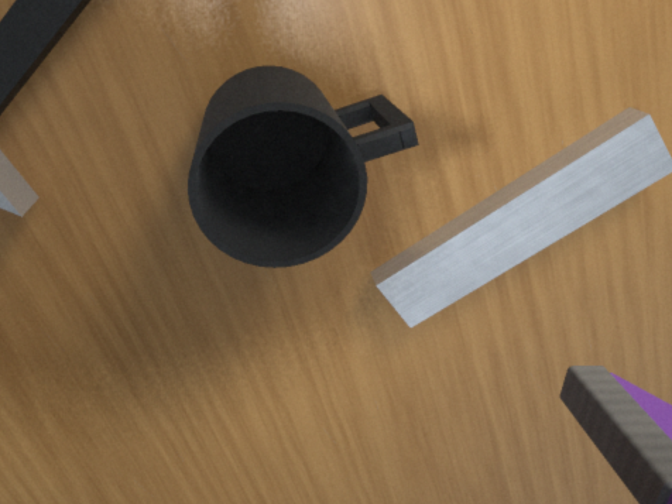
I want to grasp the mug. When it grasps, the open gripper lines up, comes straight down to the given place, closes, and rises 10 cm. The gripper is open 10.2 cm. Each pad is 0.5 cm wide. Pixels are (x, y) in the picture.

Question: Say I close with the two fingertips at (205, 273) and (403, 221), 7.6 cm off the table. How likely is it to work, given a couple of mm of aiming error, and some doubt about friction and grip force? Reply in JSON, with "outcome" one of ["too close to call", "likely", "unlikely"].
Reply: {"outcome": "unlikely"}
